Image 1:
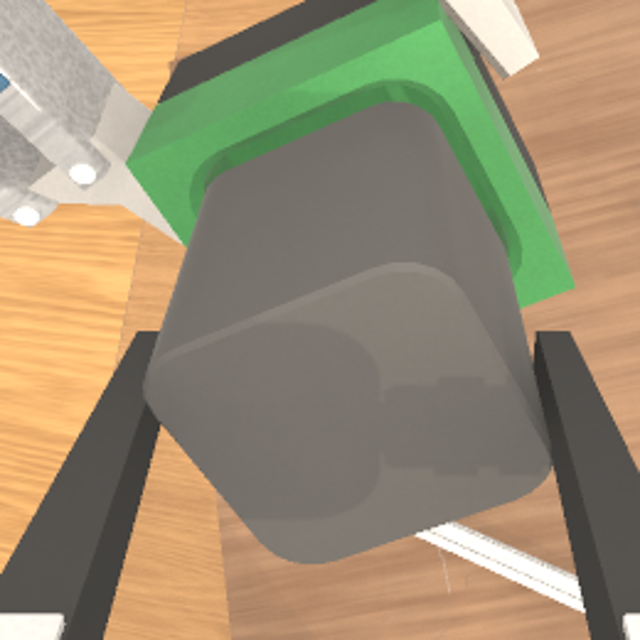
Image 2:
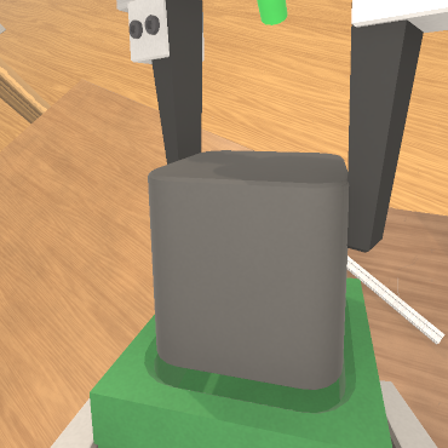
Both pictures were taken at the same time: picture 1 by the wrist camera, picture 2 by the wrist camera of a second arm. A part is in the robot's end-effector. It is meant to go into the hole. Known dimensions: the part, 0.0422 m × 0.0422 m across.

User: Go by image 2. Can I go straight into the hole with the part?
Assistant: Yes. It's lined up and straight, so guide it straight in.

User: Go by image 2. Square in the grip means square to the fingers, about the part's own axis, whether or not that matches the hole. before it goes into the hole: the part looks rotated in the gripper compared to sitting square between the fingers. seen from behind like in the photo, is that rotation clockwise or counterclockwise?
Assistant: counterclockwise

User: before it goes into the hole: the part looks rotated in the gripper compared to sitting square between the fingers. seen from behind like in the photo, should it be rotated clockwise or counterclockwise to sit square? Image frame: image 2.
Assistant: clockwise

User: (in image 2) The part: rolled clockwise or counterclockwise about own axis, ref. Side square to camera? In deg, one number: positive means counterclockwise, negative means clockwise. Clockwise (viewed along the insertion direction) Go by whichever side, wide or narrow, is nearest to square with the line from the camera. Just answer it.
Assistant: -12

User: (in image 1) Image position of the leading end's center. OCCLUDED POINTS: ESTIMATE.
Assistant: [358, 233]

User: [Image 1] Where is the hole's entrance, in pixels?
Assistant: [358, 228]

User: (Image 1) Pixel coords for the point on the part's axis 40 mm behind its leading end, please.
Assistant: [353, 422]

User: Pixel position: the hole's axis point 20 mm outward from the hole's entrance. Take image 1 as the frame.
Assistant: [356, 307]

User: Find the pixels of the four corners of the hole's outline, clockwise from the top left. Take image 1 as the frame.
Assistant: [181, 179], [419, 73], [526, 273], [307, 359]

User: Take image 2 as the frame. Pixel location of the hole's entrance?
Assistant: [258, 321]

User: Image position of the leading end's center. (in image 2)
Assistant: [258, 316]

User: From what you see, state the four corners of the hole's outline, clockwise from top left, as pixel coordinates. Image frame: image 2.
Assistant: [209, 272], [339, 287], [348, 411], [138, 371]

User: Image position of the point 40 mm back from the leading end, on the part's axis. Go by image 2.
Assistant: [258, 168]

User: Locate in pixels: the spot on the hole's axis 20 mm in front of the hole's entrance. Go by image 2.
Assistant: [258, 250]

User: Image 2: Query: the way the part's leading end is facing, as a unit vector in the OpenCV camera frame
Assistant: [0.00, 0.99, 0.15]

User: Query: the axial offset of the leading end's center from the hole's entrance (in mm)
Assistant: 2 mm

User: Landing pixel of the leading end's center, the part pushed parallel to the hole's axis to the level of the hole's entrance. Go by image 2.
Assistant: [258, 321]

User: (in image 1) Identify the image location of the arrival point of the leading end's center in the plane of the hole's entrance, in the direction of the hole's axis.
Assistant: [358, 227]
